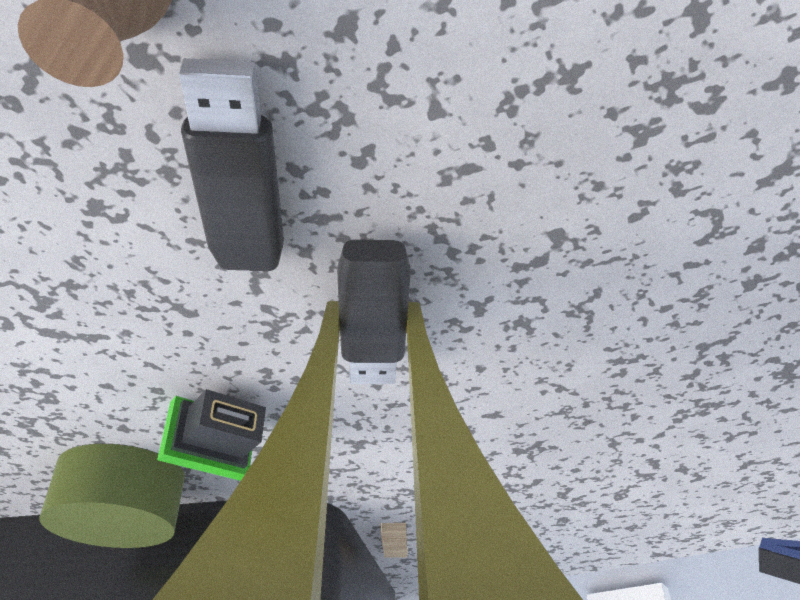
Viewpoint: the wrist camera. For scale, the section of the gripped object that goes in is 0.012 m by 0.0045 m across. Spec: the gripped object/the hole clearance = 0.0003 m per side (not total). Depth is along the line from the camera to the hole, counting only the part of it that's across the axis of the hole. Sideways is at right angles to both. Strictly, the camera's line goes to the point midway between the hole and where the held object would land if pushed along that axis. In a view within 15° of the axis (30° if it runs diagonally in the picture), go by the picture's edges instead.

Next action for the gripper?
Swing the gripped object's back end 27° down in the image and 20° away from the camera, pivoting on its tip. Shift the gripped object 16.8 mm up in the image and 14.2 mm toward the camera. Then guide it straight in.
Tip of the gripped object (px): x=372, y=377
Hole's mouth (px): x=234, y=415
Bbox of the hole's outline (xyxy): [211, 401, 255, 429]
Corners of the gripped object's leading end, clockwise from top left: x=350, y=370, x=395, y=370, x=395, y=384, x=349, y=384
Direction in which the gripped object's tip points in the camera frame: [-0.05, 0.63, 0.78]
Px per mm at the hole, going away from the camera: 3.0
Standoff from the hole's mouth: 38.8 mm
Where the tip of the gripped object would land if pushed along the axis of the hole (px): x=302, y=432
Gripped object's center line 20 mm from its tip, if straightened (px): x=416, y=342
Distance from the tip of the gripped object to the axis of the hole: 22.0 mm
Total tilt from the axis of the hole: 33°
